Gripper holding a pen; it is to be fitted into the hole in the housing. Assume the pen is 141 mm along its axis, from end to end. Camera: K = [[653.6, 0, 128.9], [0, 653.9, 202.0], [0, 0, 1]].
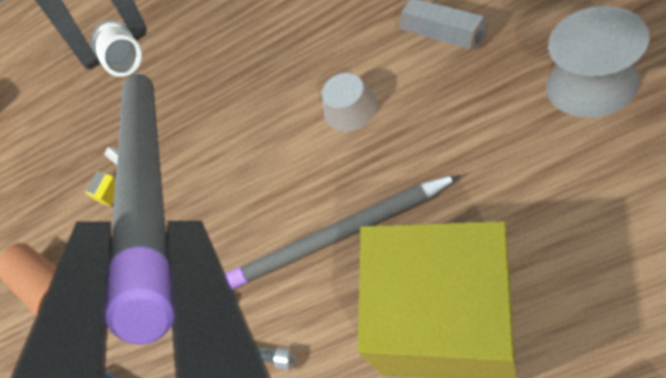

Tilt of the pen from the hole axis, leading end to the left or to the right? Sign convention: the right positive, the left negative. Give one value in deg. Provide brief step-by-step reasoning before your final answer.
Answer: Leading end at (138, 73)
50 mm back along its center line: (138, 120)
If it were straight, that would be at (164, 107)
The difference has a component of 25.4 px to the left
At about 3.64 px/mm, that's 25.4 / 3.64 = 7.0 mm
Its rear end leans asin(7.0 / 50) = 8° that way, so its leading end points to the right
Answer: 8
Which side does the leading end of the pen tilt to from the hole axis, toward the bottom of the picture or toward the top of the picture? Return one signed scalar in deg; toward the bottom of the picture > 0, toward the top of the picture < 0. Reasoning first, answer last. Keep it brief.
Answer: Leading end at (138, 73)
50 mm back along its center line: (138, 120)
If it were straight, that would be at (164, 107)
The difference has a component of 12.7 px toward the bottom of the picture
At about 3.61 px/mm, that's 12.7 / 3.61 = 3.5 mm
Its rear end leans asin(3.5 / 50) = 4° that way, so its leading end points toward the top of the picture
Answer: -4
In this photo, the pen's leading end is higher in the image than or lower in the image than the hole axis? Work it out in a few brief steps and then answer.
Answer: Leading end at (138, 73), hole at (121, 56)
Gap along the axis ≈ 12.7 mm
Pushed straight in, it lands at (133, 66)
Its miss has a component of 10.7 px toward the bottom of the picture
Scale that way ≈ 2.82 px/mm
Offset = 10.7 / 2.82 = 3.8 mm
Answer: lower
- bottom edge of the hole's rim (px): (121, 73)
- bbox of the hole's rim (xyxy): [104, 38, 138, 73]
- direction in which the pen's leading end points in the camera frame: [0.01, -0.43, 0.90]
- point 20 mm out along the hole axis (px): (129, 66)
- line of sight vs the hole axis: 11°
